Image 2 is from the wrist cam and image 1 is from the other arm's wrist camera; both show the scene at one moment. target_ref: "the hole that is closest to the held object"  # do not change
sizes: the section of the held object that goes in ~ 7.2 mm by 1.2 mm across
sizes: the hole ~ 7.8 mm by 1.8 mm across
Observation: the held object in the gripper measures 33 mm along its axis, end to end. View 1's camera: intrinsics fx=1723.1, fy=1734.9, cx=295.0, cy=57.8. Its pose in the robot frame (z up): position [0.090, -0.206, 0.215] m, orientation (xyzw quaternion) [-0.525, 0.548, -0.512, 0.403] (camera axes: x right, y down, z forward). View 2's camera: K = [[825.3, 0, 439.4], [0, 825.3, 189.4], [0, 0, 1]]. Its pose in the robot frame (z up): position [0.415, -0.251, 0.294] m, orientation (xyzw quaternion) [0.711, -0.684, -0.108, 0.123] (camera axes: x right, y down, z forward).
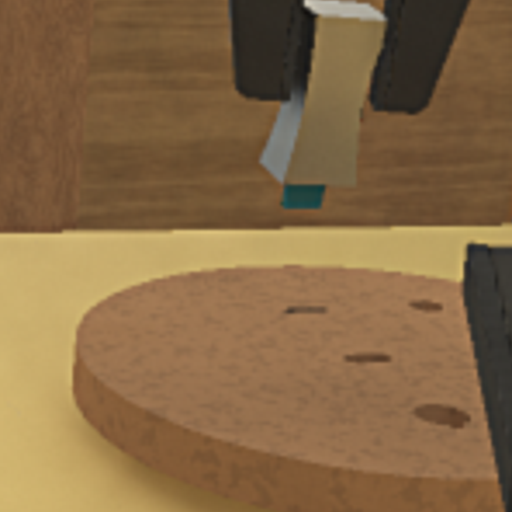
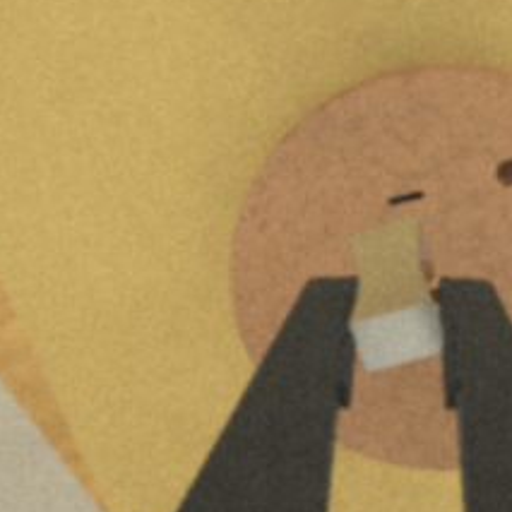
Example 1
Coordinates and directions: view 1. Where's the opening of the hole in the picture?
[305, 310]
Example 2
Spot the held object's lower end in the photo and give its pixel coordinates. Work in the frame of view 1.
[300, 207]
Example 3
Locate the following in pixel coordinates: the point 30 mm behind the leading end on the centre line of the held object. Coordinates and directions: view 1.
[338, 28]
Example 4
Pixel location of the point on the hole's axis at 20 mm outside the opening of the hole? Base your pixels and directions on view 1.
[317, 189]
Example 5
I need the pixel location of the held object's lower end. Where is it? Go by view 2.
[389, 231]
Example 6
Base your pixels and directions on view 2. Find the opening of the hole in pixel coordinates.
[406, 198]
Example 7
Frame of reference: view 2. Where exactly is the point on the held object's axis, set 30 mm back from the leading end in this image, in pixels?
[398, 325]
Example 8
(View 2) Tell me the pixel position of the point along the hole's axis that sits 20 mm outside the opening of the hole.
[403, 234]
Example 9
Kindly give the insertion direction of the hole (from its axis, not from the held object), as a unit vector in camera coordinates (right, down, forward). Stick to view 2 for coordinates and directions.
[-0.02, -0.32, 0.95]
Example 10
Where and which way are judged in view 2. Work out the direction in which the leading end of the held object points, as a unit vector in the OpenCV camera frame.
[-0.10, -0.44, 0.89]
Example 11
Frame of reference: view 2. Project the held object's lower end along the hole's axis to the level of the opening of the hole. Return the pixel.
[393, 201]
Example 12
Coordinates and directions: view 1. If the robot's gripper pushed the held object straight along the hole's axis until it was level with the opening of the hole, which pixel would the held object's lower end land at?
[290, 310]
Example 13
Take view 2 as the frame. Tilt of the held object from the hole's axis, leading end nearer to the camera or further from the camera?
Nearer
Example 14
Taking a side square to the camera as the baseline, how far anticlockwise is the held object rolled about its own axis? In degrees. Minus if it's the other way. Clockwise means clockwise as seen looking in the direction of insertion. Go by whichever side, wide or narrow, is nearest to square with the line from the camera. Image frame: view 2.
11
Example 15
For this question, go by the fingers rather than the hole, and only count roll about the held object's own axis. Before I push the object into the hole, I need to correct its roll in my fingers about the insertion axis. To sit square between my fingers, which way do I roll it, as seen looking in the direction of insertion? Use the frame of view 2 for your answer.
Clockwise
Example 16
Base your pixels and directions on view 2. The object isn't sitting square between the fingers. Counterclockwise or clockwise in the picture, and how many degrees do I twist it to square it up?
Clockwise, 17°
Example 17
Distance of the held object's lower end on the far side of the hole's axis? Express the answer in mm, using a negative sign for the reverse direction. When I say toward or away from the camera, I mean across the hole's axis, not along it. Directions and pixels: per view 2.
0.9
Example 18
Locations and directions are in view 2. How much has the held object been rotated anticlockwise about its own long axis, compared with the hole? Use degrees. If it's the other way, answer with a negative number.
1
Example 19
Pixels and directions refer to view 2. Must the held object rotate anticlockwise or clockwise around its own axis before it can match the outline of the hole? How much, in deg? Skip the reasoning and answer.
Clockwise, 1 degree
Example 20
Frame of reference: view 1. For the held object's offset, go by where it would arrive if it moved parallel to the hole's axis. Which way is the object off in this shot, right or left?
It's off to the left.
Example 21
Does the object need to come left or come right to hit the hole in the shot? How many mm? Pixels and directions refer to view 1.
Right, 2.5 mm
